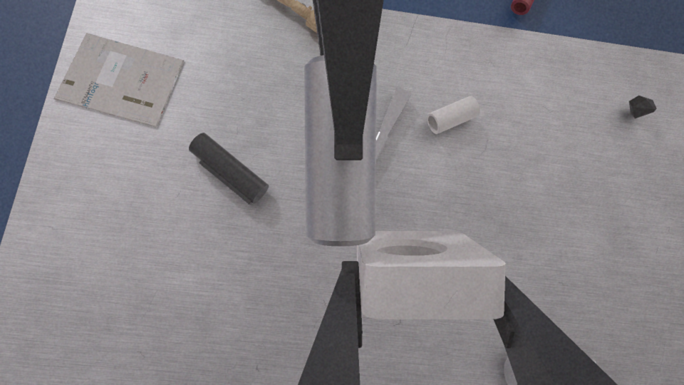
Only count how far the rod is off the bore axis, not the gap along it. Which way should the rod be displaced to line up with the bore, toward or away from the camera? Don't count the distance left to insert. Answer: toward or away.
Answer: away
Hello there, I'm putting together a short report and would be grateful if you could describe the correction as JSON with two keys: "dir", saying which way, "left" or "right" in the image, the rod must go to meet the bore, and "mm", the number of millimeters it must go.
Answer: {"dir": "right", "mm": 23}
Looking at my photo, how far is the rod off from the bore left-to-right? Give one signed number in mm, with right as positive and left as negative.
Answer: -23 mm
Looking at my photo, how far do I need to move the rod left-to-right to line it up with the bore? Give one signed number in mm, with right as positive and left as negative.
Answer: +23 mm
